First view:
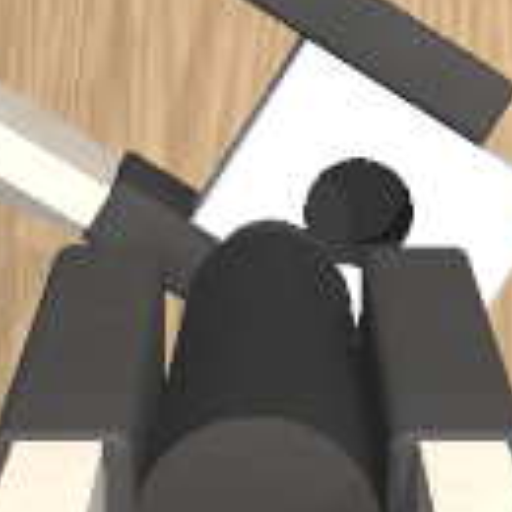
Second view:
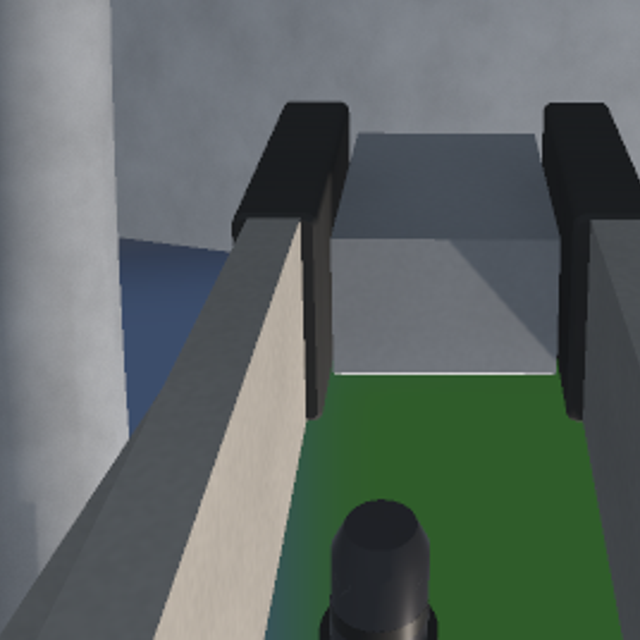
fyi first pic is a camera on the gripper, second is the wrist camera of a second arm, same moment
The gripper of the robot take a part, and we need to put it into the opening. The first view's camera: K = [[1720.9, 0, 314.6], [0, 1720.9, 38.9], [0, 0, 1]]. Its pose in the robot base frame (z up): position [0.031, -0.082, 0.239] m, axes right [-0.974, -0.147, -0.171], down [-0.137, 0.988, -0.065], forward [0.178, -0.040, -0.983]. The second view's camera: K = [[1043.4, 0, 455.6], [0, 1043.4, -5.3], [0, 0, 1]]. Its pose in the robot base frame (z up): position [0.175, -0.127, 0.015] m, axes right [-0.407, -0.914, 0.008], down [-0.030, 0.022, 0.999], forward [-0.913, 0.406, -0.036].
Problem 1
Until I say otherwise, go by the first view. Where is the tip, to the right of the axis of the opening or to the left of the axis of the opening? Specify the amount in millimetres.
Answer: left, 10 mm

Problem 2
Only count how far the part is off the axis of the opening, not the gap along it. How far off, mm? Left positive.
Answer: 10 mm

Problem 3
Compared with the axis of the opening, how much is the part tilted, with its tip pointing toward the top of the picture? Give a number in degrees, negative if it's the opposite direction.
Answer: 1

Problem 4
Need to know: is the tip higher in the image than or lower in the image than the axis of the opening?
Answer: lower

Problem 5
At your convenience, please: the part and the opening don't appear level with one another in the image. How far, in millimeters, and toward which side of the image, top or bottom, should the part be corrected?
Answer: Toward the top, 2 mm
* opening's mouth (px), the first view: (358, 212)
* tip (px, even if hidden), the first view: (271, 273)
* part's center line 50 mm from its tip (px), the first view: (261, 442)
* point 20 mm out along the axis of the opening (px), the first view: (368, 247)
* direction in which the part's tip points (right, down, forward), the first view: [-0.01, -0.10, 1.00]
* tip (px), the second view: (380, 524)
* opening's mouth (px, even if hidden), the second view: (436, 307)
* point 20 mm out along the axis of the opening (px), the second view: (436, 451)
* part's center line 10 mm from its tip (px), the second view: (379, 595)
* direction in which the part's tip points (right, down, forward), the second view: [0.03, -0.98, -0.20]
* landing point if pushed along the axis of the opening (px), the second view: (379, 339)
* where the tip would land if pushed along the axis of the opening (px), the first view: (271, 227)

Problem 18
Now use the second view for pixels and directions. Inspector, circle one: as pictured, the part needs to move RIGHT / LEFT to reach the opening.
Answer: Right

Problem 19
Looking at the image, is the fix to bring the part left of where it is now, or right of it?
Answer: The fix is to bring it right.
